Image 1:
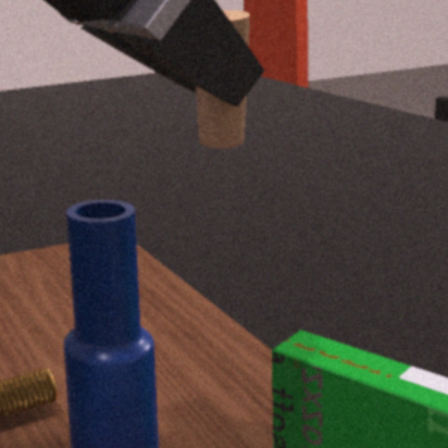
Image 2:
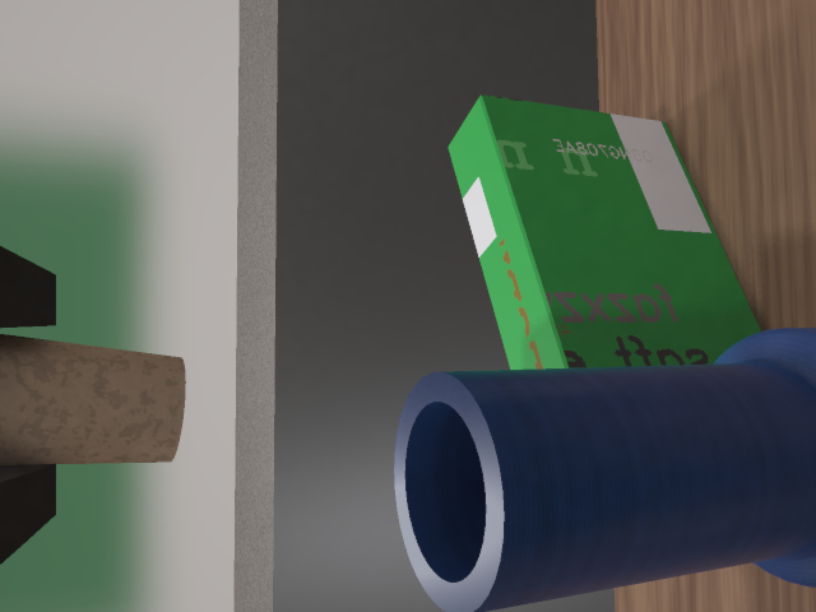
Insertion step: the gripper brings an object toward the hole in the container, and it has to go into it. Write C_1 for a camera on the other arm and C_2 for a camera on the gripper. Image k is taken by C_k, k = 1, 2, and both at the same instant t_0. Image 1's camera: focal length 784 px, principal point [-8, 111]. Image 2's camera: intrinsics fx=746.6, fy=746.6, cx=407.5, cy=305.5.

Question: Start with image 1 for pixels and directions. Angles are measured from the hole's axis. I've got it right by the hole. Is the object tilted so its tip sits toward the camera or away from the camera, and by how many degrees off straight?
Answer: Tip away from the camera, 6°

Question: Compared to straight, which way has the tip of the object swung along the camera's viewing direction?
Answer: Away from the camera

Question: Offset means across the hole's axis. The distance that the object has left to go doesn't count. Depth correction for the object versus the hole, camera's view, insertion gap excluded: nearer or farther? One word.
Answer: nearer

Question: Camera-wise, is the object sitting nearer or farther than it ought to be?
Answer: farther

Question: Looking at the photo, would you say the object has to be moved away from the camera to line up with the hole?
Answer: No

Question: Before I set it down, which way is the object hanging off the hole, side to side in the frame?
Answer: Right

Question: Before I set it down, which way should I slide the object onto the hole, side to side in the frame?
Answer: Left

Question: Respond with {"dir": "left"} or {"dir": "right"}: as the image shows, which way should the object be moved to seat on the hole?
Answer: {"dir": "left"}
